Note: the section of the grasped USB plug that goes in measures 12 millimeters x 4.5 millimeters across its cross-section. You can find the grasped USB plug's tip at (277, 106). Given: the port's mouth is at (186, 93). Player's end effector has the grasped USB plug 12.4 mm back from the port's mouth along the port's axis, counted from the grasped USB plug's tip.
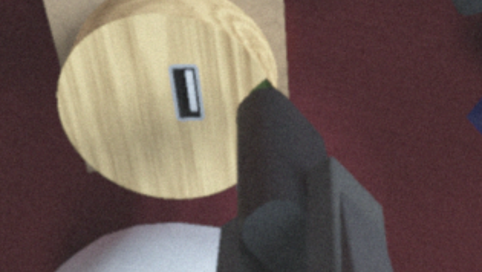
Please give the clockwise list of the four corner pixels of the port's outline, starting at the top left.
(171, 67), (194, 67), (201, 117), (179, 118)

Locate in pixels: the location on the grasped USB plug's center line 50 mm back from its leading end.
(295, 238)

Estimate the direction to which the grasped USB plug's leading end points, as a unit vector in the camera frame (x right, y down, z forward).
[-0.07, -0.50, 0.86]

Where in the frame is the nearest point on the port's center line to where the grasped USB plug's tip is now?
(180, 126)

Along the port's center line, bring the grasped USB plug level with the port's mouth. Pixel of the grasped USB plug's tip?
(279, 74)

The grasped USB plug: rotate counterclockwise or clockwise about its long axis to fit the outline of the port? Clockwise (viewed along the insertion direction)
clockwise

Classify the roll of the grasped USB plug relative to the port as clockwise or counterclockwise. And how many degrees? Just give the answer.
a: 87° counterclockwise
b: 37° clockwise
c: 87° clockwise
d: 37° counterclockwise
d

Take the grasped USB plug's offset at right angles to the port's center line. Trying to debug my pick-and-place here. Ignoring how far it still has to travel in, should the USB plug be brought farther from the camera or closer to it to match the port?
Farther

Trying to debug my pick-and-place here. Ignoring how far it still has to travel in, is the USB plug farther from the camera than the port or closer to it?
Closer

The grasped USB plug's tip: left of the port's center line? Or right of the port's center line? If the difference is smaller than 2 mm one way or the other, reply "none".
right

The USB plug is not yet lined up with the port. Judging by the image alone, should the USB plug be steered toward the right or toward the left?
Toward the left

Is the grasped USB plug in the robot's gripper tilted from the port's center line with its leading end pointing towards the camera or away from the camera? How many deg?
away, 11°

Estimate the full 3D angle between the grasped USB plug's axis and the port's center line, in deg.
12°
